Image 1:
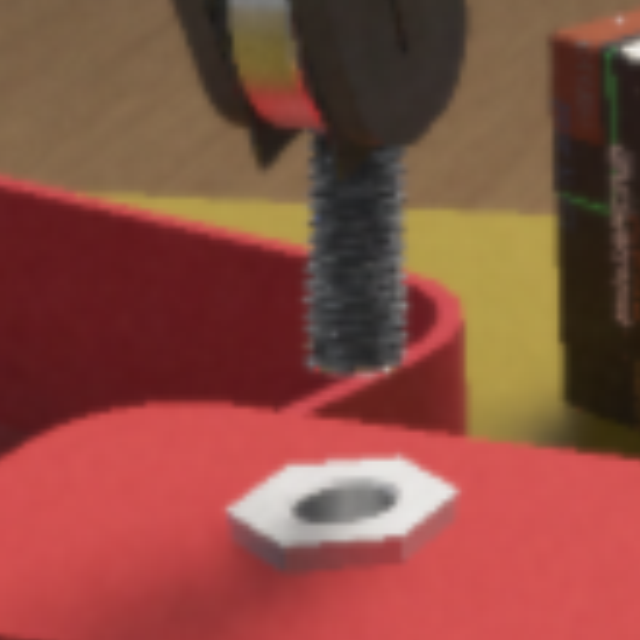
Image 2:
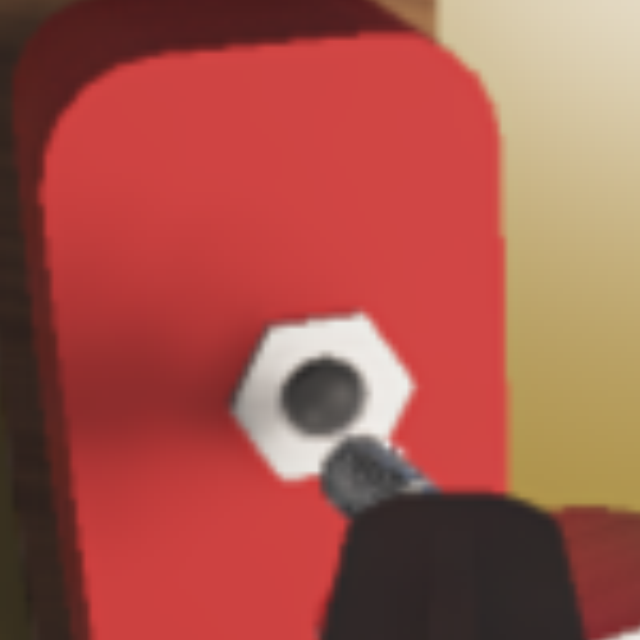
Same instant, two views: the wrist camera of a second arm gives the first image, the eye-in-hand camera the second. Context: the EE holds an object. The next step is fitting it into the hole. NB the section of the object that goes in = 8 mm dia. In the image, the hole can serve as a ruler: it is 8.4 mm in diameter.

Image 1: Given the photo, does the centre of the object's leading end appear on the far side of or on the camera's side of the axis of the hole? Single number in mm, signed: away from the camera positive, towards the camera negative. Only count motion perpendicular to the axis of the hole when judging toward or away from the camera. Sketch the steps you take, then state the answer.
Image 1: leading end at (356, 364), hole at (343, 500)
Image 2: leading end at (355, 470), hole at (323, 398)
Let g be the gap along the axis, d the offset away from image 1's camera, and s the offset to the right in image 1
s ≈ 1.7 mm
In image 1 it looks 11.0 mm out along the axis: 0.91 g + 0.41 d = 11.0
In image 2 it looks -1.1 mm across the axis (right is positive): 1.0 d + 0.08 s = -1.1
Solving: g = 12.6 mm, d = -1.2 mm
Answer: -1.2
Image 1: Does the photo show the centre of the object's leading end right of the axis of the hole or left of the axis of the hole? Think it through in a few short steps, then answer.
Leading end at (356, 364), hole at (343, 500)
Gap along the axis ≈ 12.6 mm
Pushed straight in, it lands at (364, 504)
Its miss has a component of 21.1 px right
Scale that way ≈ 12.57 px/mm
Offset = 21.1 / 12.57 = 1.7 mm
Answer: Right
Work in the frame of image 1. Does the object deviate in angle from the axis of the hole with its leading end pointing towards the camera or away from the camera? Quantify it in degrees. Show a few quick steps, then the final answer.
If it were straight, the object would be seen about 68° from end-on
It's seen about 76° from end-on
Its tail end leans 76 - 68 = 8° away from the camera, so its leading end points towards the camera
Answer: Towards, 8 deg
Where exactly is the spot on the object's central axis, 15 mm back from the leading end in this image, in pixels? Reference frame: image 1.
(356, 185)
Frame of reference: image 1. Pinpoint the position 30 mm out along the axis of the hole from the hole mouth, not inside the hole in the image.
(322, 160)
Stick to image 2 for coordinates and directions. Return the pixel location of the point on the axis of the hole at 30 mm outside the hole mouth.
(411, 532)
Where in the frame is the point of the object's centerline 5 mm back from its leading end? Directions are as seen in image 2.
(377, 490)
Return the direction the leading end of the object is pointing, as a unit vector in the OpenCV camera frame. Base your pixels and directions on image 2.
[-0.46, -0.21, 0.86]
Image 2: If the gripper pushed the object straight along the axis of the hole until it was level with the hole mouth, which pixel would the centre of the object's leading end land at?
(322, 418)
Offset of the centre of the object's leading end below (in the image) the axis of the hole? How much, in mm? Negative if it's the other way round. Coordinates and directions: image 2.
2.1
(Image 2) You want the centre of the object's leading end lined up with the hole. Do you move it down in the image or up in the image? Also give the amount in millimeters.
Up, 2.1 mm
